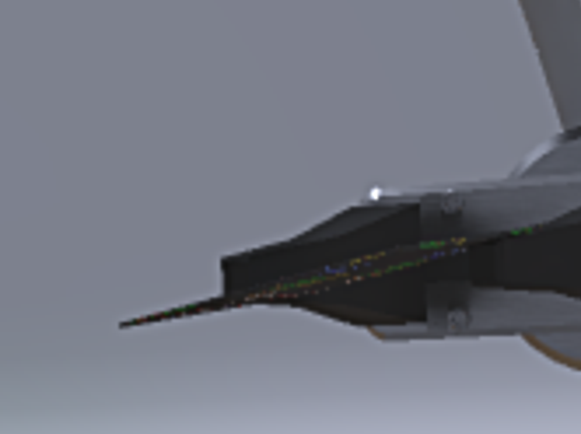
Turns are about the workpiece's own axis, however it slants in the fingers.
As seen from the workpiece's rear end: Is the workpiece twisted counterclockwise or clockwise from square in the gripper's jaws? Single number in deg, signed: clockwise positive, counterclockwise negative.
11
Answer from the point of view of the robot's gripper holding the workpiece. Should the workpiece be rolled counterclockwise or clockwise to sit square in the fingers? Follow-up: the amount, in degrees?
11° counterclockwise
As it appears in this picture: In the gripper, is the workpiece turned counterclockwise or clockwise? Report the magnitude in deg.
11° counterclockwise
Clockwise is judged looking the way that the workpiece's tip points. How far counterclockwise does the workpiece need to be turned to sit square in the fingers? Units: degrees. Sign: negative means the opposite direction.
11
